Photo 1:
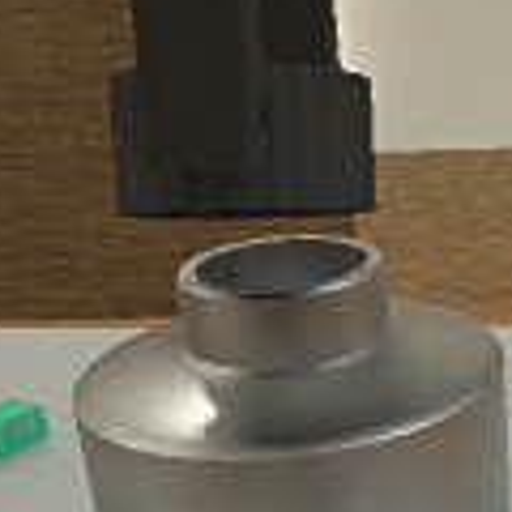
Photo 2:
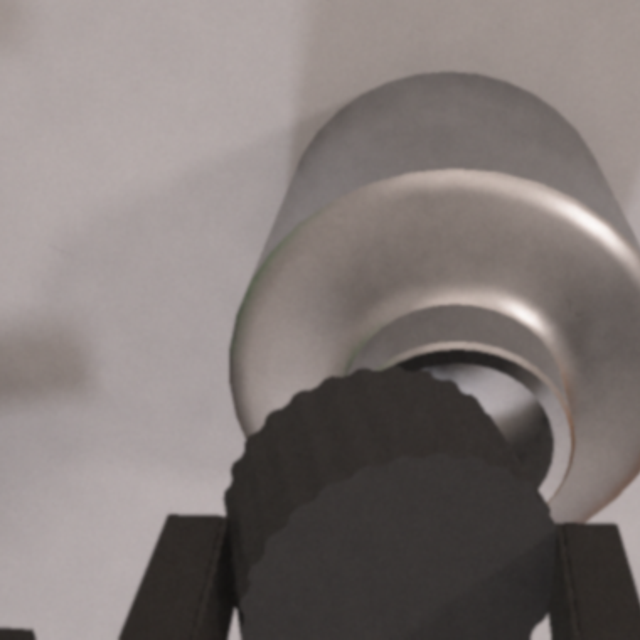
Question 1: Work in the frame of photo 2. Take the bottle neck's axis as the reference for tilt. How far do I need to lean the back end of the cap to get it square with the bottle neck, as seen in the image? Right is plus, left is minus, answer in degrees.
-16°

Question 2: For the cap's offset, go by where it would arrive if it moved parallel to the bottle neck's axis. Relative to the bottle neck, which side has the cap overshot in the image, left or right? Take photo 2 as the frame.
Left

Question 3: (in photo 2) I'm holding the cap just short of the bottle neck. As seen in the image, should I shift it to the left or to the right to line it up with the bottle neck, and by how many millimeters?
To the right, 14.1 mm

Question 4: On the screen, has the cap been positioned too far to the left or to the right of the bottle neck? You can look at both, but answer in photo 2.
It has been positioned too far to the left.

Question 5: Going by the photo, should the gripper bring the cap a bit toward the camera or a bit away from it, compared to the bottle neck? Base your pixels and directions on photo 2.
A bit away from the camera, 0.6 mm.

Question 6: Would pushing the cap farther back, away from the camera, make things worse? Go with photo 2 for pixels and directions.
No
